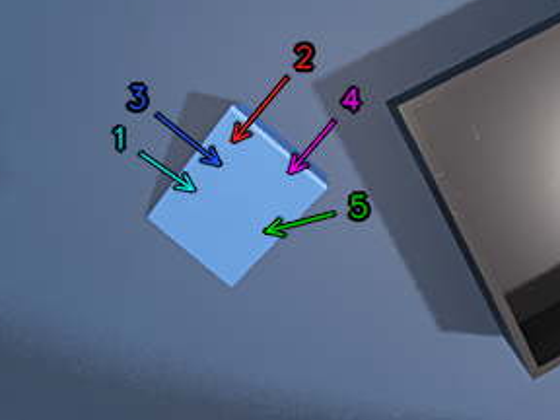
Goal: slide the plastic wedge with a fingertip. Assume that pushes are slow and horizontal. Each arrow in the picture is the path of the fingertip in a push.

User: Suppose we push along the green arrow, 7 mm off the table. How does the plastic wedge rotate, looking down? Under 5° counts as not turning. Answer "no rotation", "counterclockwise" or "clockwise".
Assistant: clockwise
